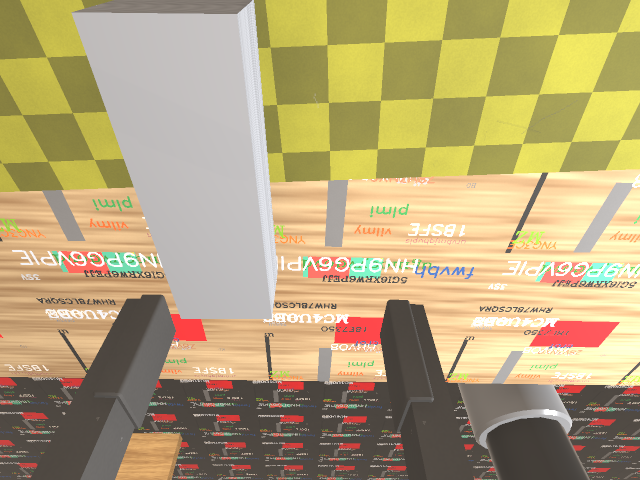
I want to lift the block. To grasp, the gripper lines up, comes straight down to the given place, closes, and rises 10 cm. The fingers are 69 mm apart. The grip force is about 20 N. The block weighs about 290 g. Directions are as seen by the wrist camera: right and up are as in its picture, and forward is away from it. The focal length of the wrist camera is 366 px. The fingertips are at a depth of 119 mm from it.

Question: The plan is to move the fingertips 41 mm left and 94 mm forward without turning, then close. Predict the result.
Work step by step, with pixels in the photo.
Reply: Open fingertips: [165, 281] and [284, 283]
Their height above the table: 26 mm
Way in: clear.
The fingers overlap it by 14 mm from their tips.
Width at the pads: 52 mm
Once gripped, the pads press on it head-on.
Weight: about 290 g
Center of mass: [210, 187], 61 mm horizontally from the middle of where it's gripped
The pads can hold that.
Answer: It's held firmly, and lifts cleanly.

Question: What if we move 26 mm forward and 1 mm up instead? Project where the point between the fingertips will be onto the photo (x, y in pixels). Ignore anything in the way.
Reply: [284, 298]

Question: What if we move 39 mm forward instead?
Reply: [288, 297]

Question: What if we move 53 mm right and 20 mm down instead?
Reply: [440, 377]
